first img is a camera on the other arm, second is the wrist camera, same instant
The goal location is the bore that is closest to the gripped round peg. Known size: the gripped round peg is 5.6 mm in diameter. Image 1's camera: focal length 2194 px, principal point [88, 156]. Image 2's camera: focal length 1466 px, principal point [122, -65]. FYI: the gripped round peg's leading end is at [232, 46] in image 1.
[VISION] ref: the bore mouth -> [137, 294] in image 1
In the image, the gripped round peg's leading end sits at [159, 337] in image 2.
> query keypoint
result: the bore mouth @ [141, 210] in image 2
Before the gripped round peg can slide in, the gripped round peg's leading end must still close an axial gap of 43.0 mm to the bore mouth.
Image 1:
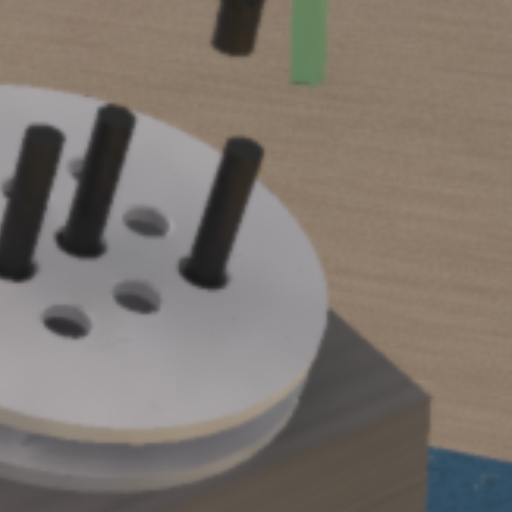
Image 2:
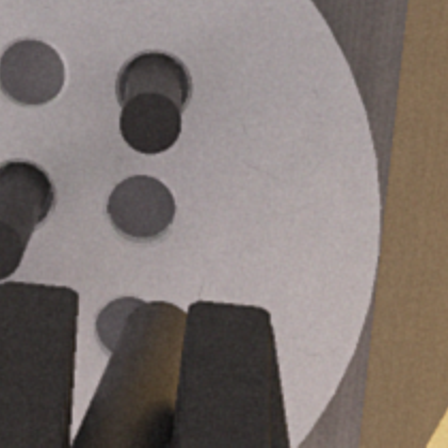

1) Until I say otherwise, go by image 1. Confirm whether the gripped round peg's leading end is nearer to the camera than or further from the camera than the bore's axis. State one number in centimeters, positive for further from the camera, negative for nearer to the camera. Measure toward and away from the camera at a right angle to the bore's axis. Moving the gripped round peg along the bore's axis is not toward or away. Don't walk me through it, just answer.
-0.10

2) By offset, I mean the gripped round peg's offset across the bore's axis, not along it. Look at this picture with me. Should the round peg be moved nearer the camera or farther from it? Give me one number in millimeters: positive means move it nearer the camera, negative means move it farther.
-1.0 mm
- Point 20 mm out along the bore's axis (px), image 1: [173, 180]
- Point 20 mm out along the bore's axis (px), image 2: [136, 260]
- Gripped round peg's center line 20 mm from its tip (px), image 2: [124, 436]
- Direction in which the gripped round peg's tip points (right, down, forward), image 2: [0.13, -0.03, 0.99]
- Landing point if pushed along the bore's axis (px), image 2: [163, 207]
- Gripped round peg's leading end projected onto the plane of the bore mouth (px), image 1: [151, 303]

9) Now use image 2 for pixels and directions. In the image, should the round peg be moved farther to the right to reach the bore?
No
